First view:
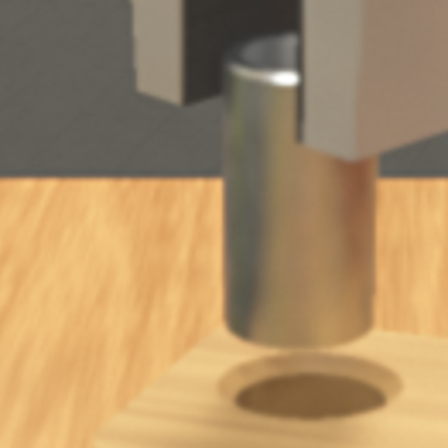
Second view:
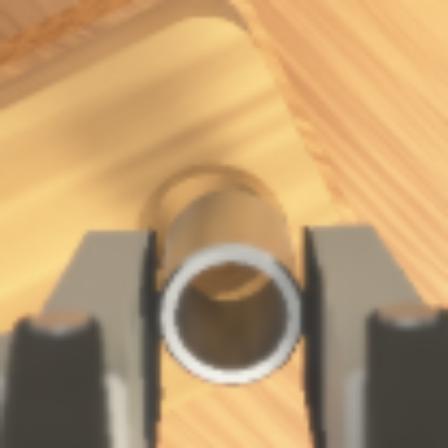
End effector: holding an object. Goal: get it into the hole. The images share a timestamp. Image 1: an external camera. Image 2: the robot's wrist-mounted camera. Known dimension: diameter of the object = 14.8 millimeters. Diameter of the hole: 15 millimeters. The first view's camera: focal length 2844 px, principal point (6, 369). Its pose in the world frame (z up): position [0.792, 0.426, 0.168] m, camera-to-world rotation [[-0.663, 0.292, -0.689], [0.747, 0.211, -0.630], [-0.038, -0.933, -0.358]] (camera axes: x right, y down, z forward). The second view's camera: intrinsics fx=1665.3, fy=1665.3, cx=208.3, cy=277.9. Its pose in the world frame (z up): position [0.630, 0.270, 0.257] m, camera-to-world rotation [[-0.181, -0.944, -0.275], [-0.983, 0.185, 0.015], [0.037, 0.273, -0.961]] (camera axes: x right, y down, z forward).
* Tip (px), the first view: (298, 321)
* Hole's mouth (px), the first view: (310, 385)
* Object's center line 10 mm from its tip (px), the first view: (299, 225)
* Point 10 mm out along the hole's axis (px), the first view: (310, 289)
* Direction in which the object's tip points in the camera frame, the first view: [0.03, 0.92, 0.40]
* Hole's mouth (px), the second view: (212, 238)
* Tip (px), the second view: (228, 252)
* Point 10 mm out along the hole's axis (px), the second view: (215, 260)
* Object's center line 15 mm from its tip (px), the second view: (230, 285)
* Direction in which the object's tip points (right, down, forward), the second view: [0.00, -0.25, 0.97]
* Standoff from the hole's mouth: 0.0063 m
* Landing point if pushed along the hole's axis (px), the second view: (226, 239)
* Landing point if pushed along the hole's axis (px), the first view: (298, 380)
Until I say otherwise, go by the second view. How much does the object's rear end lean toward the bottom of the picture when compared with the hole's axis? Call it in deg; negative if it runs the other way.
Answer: -1
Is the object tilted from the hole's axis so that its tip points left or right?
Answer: Right
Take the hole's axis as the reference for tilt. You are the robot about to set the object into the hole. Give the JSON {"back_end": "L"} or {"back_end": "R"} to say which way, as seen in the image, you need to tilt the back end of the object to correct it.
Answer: {"back_end": "R"}
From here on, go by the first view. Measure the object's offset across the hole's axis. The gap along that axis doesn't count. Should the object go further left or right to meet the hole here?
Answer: right
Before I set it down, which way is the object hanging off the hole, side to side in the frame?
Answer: Left
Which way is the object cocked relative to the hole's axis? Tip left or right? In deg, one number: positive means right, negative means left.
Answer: -1
